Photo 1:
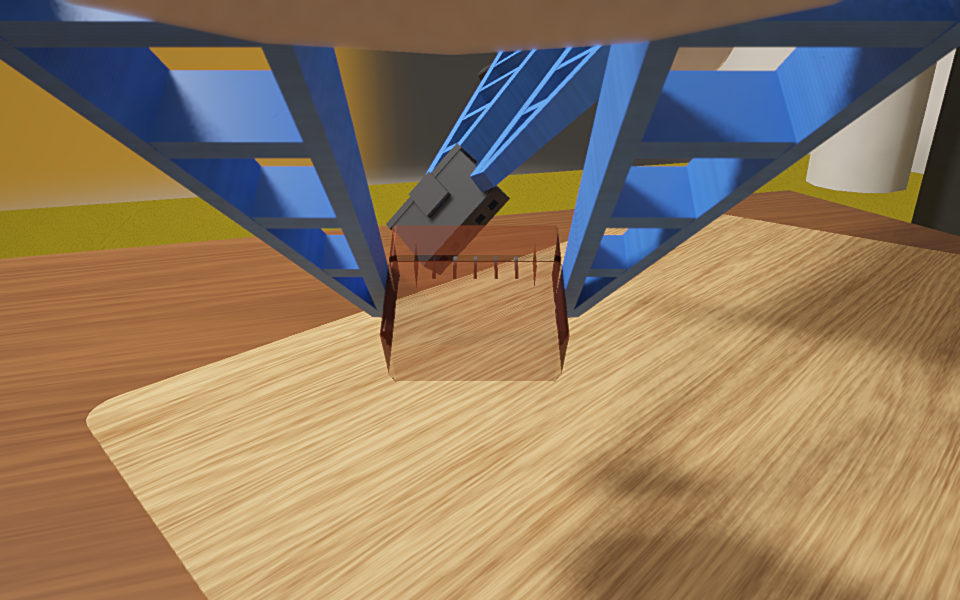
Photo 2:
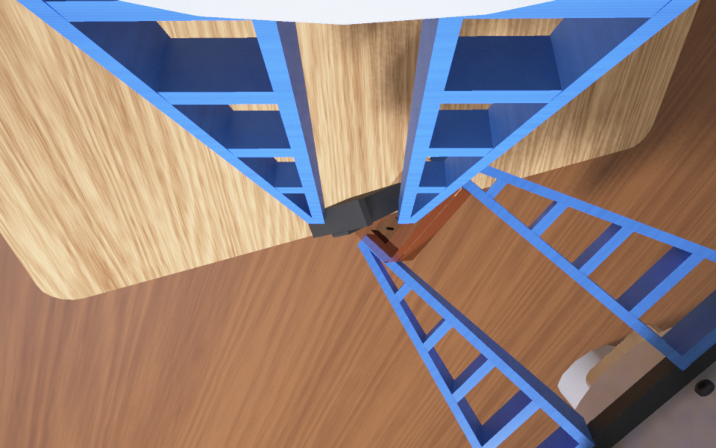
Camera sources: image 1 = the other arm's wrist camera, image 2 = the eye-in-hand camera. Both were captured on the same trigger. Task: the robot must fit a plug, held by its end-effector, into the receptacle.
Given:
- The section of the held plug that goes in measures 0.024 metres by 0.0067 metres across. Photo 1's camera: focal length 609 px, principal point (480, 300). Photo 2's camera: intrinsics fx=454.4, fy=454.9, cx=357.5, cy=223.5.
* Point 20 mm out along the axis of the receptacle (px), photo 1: (475, 187)
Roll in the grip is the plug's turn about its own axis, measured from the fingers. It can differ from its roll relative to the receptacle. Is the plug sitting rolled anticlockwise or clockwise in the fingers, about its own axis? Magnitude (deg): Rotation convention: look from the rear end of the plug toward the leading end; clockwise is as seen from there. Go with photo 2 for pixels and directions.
29 deg anticlockwise
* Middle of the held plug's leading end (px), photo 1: (467, 232)
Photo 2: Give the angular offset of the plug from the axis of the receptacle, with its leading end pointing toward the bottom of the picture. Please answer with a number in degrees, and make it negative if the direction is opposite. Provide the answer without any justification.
-27
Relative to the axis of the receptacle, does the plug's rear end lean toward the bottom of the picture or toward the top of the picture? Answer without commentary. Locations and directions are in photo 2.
Down
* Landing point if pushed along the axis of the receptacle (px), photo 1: (466, 265)
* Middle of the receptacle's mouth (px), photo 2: (402, 208)
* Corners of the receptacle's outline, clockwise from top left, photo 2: (419, 170), (435, 185), (385, 244), (370, 229)
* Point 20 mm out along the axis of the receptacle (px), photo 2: (377, 202)
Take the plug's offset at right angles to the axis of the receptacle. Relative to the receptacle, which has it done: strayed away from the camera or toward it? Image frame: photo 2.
away
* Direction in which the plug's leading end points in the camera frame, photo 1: [0.53, 0.64, -0.55]
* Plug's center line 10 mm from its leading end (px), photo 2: (353, 211)
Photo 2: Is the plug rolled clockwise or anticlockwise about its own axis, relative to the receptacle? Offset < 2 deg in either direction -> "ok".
Clockwise
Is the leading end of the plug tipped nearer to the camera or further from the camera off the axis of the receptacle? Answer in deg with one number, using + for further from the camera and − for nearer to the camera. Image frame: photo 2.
-19
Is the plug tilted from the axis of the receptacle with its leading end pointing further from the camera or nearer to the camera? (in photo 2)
Nearer
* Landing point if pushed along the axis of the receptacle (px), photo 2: (388, 203)
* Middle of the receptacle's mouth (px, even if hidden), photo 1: (475, 252)
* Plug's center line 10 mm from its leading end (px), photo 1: (445, 207)
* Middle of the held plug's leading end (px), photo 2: (377, 201)
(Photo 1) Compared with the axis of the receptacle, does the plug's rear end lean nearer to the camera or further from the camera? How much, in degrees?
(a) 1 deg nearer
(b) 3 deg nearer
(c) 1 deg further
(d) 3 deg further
d
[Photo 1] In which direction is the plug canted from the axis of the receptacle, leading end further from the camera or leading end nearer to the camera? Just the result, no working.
Nearer
